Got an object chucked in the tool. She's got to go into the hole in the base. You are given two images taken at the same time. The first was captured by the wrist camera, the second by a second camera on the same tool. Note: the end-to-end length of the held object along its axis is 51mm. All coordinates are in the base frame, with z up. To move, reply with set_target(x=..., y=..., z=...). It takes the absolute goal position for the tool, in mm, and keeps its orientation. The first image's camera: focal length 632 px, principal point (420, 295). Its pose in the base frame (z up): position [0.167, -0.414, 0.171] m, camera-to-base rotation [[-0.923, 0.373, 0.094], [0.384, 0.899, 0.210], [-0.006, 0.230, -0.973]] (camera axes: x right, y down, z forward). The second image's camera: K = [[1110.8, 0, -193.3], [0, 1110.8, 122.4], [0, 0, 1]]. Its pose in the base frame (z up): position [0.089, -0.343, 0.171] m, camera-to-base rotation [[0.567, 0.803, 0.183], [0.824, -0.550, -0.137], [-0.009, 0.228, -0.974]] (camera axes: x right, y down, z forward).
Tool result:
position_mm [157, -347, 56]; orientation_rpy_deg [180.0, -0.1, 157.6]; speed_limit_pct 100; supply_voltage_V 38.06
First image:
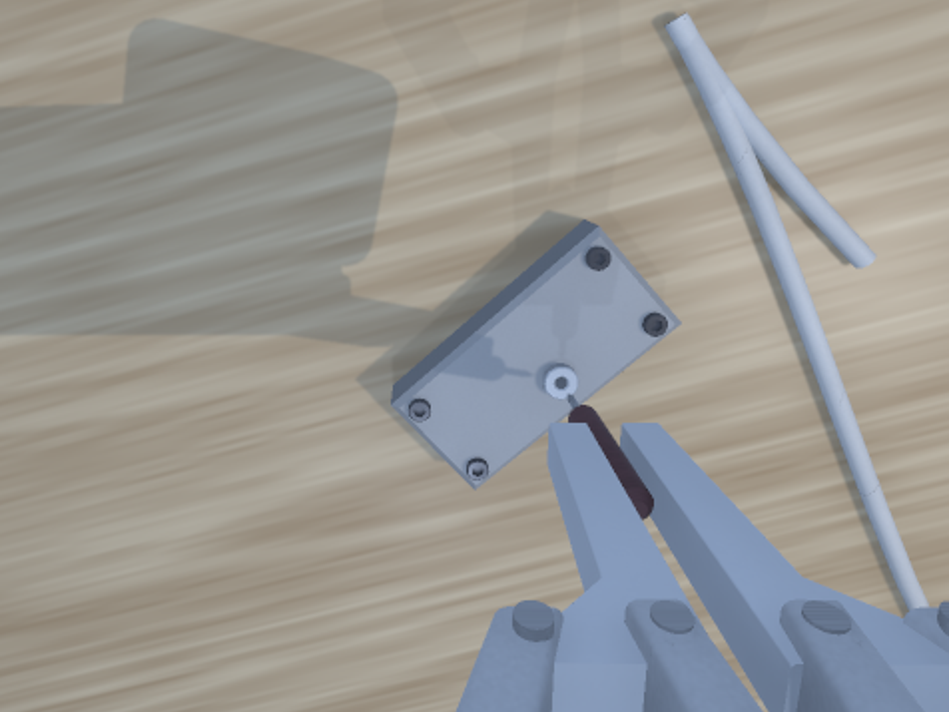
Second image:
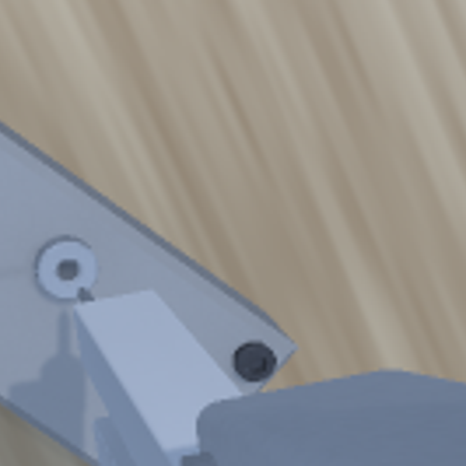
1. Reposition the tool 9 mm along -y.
set_target(x=157, y=-356, z=56)
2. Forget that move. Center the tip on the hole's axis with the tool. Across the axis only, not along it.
set_target(x=157, y=-347, z=56)
